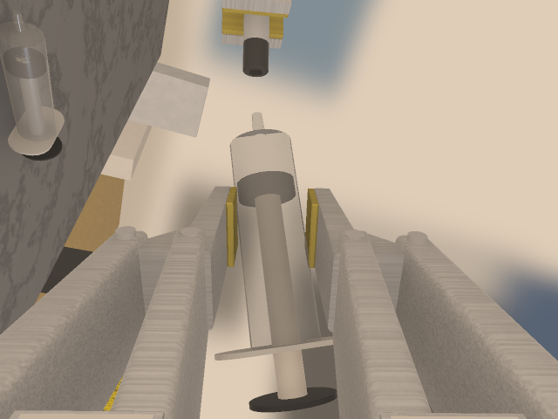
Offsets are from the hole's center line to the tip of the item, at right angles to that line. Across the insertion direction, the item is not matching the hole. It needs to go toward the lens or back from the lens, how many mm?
Toward the lens, 10.1 mm.

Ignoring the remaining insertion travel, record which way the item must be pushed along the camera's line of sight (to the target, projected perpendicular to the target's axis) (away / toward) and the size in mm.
Toward, 10.1 mm

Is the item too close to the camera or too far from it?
Too far

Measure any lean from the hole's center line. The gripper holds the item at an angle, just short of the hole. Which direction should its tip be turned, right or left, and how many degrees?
Right, 8 degrees

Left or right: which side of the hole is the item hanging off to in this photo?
right

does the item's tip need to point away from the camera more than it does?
no

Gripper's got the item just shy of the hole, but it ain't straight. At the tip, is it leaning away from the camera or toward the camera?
Away
